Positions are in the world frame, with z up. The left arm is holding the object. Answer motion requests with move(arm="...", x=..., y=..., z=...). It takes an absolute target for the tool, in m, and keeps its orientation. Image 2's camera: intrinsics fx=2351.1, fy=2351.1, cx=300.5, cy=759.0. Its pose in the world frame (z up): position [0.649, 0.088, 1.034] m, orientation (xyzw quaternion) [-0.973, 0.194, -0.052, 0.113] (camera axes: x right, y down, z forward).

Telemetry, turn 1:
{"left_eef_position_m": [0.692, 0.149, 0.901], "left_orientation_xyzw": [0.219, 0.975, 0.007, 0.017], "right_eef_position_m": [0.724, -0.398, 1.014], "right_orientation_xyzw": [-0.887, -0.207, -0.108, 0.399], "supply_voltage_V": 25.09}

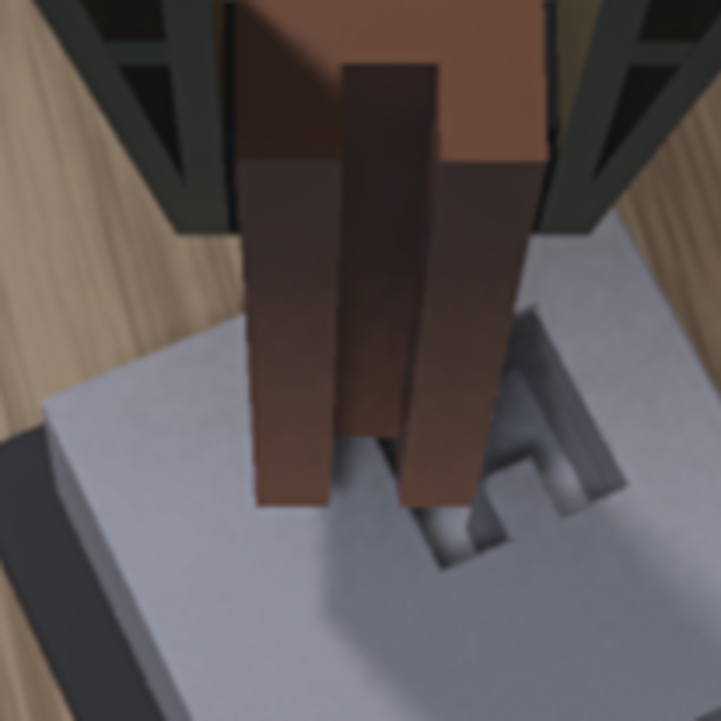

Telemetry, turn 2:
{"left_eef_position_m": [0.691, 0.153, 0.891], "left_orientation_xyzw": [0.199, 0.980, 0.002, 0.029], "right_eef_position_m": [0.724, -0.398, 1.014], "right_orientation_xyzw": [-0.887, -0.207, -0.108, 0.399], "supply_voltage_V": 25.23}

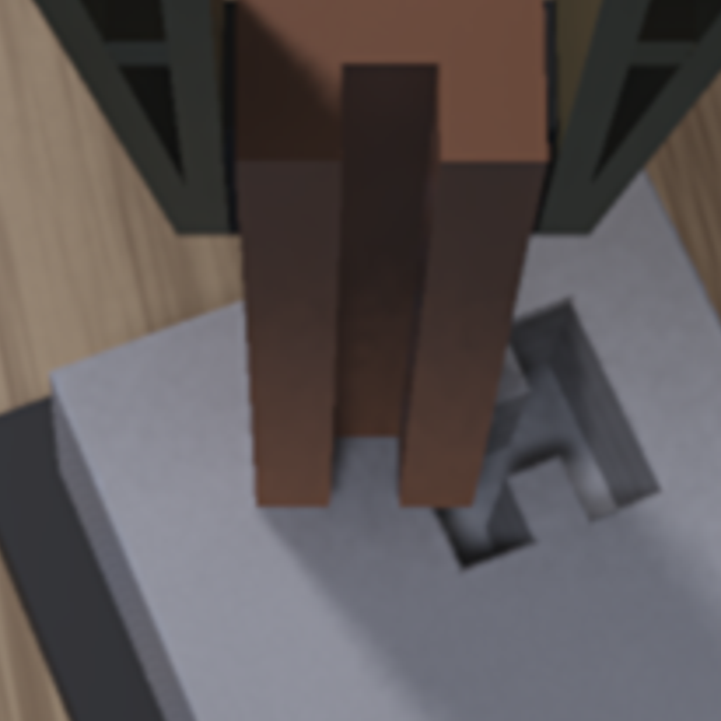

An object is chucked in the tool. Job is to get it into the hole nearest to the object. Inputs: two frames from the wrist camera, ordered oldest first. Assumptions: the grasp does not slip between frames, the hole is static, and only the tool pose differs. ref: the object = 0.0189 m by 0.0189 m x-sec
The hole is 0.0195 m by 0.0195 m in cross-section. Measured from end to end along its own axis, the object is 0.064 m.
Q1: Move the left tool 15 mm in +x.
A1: move(arm="left", x=0.706, y=0.153, z=0.891)
